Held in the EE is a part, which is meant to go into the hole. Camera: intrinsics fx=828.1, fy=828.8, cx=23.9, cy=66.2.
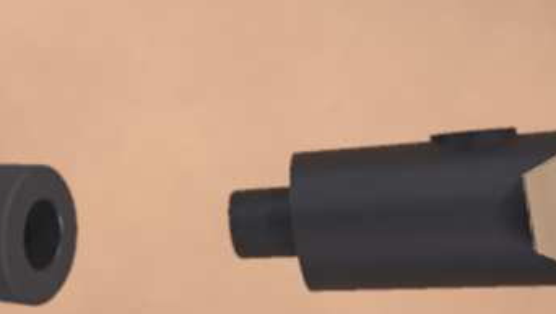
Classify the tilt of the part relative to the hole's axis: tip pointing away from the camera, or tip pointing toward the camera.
toward
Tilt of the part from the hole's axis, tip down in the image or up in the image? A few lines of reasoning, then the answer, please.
Tip at (236, 224)
20 mm back along its center line: (468, 211)
If it were straight, that would be at (469, 237)
The difference has a component of 26.4 px up in the image
At about 12.03 px/mm, that's 26.4 / 12.03 = 2.2 mm
Its back end leans asin(2.2 / 20) = 6° that way, so its tip points down in the image
Final answer: down
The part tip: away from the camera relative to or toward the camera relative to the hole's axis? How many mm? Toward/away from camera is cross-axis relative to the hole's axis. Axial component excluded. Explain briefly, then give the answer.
Tip at (236, 224), hole at (44, 234)
Gap along the axis ≈ 21.0 mm
Pushed straight in, it lands at (52, 214)
Its miss has a component of 7.5 px away from the camera
Scale that way ≈ 4.9 px/mm
Offset = 7.5 / 4.9 = 1.5 mm
Final answer: away, 1.5 mm
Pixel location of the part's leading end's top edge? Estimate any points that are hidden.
(233, 190)
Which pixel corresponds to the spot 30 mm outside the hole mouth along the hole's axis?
(328, 255)
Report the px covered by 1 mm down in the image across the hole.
9.4
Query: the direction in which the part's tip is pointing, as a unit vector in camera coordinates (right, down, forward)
[-0.89, 0.14, 0.44]
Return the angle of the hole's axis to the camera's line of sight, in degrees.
57°
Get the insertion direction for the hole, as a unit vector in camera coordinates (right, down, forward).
[-0.83, 0.05, 0.56]
